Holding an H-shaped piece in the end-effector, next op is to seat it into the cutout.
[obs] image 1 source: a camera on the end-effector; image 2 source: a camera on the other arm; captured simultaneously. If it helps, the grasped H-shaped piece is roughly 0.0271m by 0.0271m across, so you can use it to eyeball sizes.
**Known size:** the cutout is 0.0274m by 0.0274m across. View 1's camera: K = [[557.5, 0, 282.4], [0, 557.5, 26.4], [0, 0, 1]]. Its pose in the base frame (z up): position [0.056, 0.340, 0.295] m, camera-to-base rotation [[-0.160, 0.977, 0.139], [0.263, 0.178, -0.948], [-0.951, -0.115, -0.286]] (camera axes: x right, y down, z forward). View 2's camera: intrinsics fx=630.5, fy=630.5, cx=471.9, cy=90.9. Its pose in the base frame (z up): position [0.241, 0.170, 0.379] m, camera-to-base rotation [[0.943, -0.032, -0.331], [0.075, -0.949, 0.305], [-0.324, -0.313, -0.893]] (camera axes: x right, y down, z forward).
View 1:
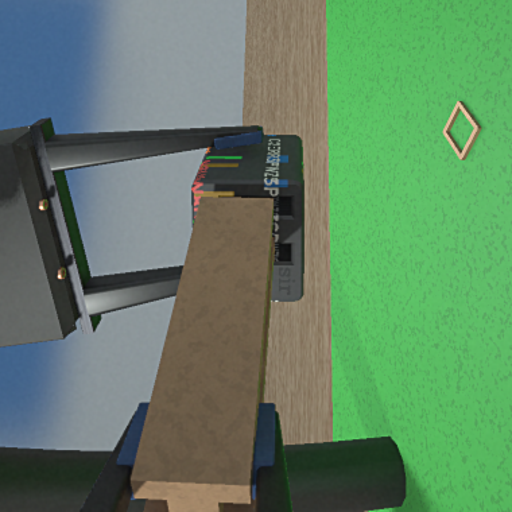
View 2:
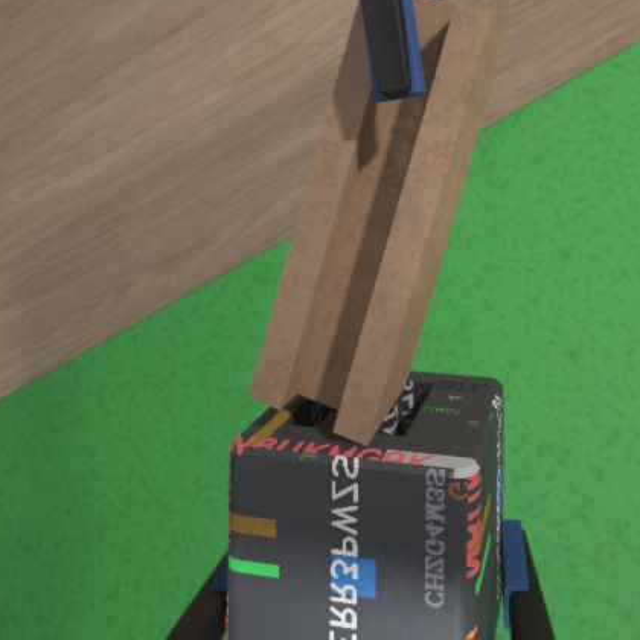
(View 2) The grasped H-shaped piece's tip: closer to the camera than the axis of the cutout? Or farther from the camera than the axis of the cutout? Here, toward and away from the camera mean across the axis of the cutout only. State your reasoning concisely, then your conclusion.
View 2: leading end at (332, 390), cutout at (362, 398)
View 1: leading end at (238, 224), cutout at (256, 230)
Let g be the gap along the axis, d the offset away from view 2's camera, and s the offset to the right in view 2
s ≈ -6.8 mm
In view 2 it looks 2.1 mm out along the axis: 0.91 g + 0.4 d + 0.01 s = 2.1
In view 1 it looks -7.1 mm across the axis (right is positive): 0.88 d + 0.47 s = -7.1
Solving: g = 4.3 mm, d = -4.4 mm
=> closer
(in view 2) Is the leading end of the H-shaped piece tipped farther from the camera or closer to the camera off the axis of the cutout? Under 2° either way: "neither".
farther
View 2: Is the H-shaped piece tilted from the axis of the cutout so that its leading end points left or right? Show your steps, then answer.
Leading end at (332, 390)
50 mm back along its center line: (393, 179)
If it were straight, that would be at (335, 168)
The difference has a component of 57.1 px right
At about 4.51 px/mm, that's 57.1 / 4.51 = 12.7 mm
Its back end leans asin(12.7 / 50) = 15° that way, so its leading end points left
=> left
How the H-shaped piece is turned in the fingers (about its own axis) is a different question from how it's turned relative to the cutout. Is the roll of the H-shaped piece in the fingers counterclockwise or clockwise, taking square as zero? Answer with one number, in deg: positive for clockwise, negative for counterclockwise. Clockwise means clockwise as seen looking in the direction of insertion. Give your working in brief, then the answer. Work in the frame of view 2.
Across its leading end, its midline runs from (279, 369) to (388, 412)
Square in the fingers, that would run from (279, 368) to (388, 413)
So it's rolled about 0°
=> 0
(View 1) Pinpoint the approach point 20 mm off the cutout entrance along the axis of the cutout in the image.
(252, 260)
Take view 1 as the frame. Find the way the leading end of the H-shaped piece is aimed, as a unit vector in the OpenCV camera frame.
[0.04, -0.44, 0.90]
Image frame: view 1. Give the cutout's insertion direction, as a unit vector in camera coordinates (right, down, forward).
[0.02, -0.16, 0.99]
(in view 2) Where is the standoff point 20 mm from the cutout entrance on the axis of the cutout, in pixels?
(363, 312)
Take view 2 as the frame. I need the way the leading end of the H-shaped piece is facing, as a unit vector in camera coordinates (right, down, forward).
[-0.28, 0.96, 0.04]
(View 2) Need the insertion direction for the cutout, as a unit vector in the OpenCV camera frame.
[-0.01, 1.00, -0.03]
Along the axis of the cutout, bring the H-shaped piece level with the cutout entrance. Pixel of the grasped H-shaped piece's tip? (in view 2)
(332, 410)
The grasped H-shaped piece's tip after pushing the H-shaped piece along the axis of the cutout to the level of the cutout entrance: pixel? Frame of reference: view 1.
(239, 219)
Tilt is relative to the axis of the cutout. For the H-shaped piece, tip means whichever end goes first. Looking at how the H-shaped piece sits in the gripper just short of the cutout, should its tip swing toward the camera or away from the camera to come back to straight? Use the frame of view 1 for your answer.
Its tip should swing 16° away from the camera.
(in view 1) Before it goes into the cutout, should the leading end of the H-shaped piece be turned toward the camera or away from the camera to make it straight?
away
